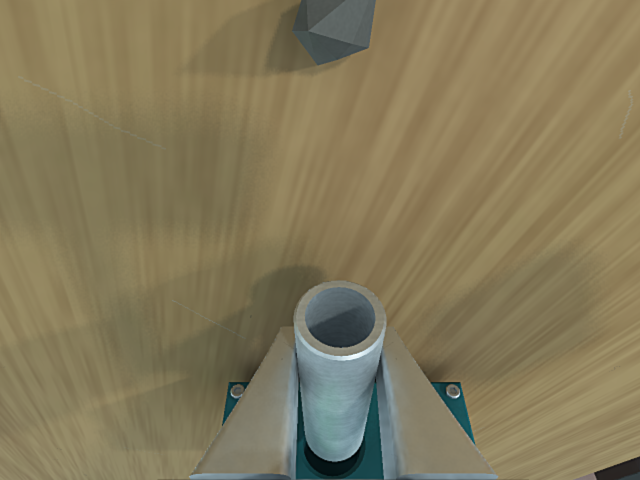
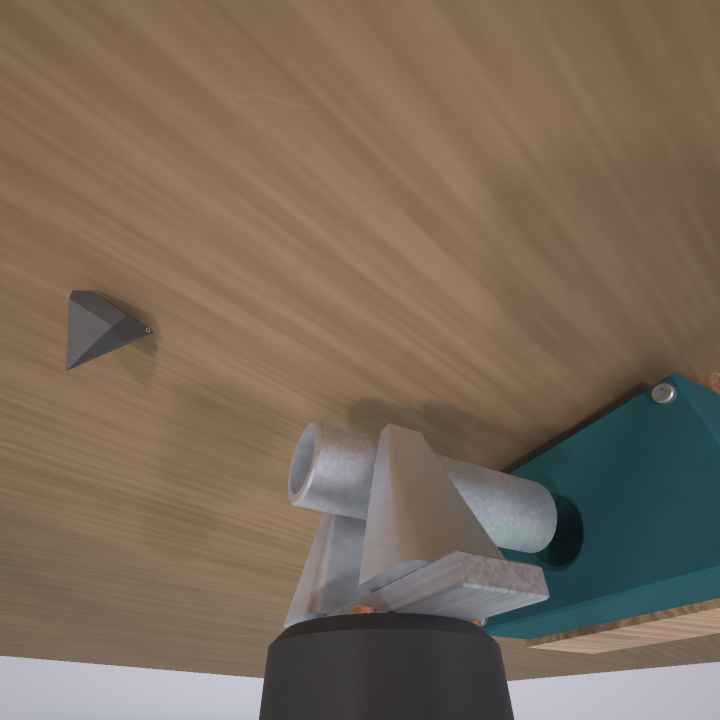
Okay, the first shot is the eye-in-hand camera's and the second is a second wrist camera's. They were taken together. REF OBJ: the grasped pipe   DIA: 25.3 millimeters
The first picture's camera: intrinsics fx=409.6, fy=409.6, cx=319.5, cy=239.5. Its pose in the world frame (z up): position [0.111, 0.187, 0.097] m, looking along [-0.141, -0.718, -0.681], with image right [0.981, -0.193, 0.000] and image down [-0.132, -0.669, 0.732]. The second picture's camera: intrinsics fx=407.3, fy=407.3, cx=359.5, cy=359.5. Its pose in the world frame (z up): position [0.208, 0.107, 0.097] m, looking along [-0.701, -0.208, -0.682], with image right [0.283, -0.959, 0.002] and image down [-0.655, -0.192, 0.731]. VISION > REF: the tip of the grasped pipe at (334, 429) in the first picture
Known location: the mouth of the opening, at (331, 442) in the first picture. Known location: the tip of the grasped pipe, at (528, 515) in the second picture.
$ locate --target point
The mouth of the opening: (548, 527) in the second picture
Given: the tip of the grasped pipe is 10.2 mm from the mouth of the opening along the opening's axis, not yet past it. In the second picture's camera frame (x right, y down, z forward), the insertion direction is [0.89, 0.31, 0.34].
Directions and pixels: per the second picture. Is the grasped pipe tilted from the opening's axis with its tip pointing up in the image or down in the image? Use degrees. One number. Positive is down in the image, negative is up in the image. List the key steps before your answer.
Tip at (528, 515)
50 mm back along its center line: (414, 488)
If it were straight, that would be at (415, 487)
The difference has a component of 0.6 px down in the image
At about 3.15 px/mm, that's 0.6 / 3.15 = 0.2 mm
Its back end leans asin(0.2 / 50) = 0° that way
So: 0

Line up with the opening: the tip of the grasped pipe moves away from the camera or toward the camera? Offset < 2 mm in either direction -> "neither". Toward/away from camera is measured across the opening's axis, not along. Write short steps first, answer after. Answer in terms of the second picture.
The second picture: tip at (528, 515), opening at (548, 527)
The first picture: tip at (334, 429), opening at (331, 442)
Let g be the gap along the axis, d the offset away from the second picture's camera, and s the offset downward in the second picture
s ≈ -2.4 mm
In the second picture it looks 7.1 mm out along the axis: 0.66 g + 0.75 d + 0.01 s = 7.1
In the first picture it looks 0.6 mm across the axis (right is positive): -0.91 d - 0.41 s = 0.6
Solving: g = 10.3 mm, d = 0.4 mm
So: neither

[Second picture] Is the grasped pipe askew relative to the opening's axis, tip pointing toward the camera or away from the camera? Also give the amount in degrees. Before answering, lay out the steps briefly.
If it were straight, the grasped pipe would be seen about 44° from end-on
It's seen about 44° from end-on
Its back end leans 44 - 44 = 0°
So: 0°
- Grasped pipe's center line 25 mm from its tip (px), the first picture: (335, 407)
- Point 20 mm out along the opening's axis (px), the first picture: (333, 426)
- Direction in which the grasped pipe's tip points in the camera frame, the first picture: [0.01, 0.68, 0.73]
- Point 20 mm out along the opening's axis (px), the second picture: (508, 517)
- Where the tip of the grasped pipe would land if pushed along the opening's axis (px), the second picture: (548, 520)
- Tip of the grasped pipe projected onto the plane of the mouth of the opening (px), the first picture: (333, 437)
